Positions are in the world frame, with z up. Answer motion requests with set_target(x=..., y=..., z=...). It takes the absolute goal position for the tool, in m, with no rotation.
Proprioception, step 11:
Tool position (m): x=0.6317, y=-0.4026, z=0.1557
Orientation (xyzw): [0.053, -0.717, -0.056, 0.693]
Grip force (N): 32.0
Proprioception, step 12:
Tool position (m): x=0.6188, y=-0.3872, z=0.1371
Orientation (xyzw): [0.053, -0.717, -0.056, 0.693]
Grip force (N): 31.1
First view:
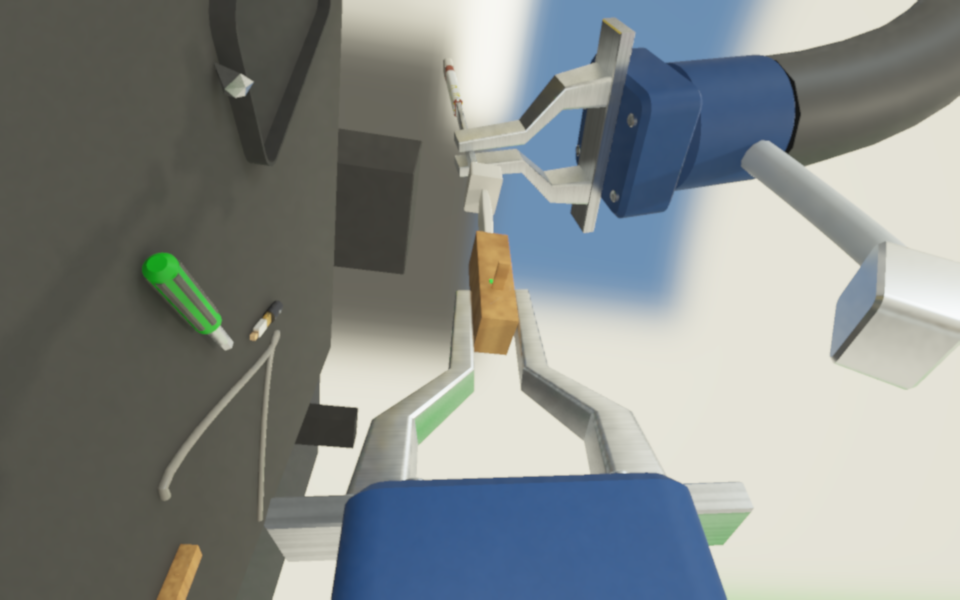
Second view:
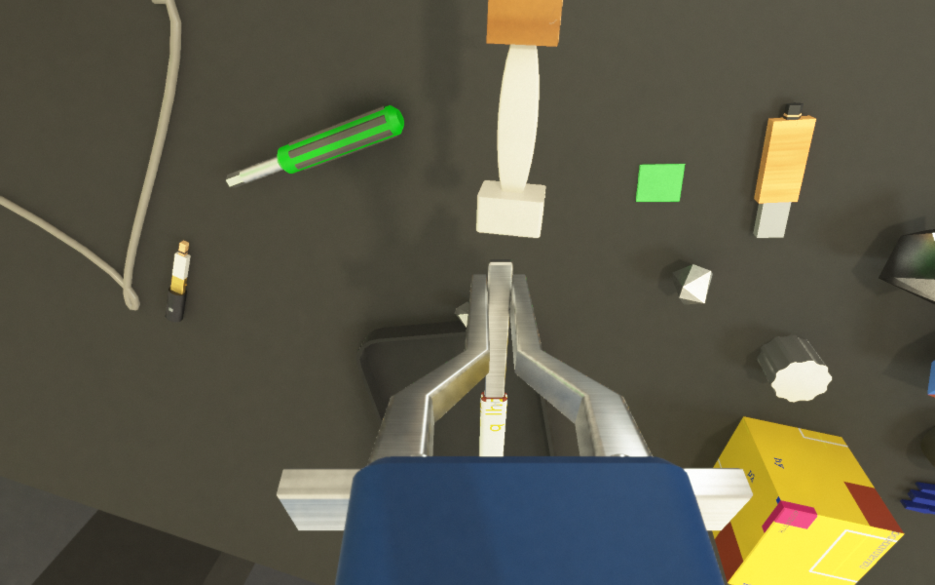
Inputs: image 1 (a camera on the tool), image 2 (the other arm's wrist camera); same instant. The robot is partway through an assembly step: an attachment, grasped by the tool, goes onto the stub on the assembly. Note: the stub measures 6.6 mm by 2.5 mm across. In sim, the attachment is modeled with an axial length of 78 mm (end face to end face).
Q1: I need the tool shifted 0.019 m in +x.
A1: set_target(x=0.6378, y=-0.3872, z=0.1371)
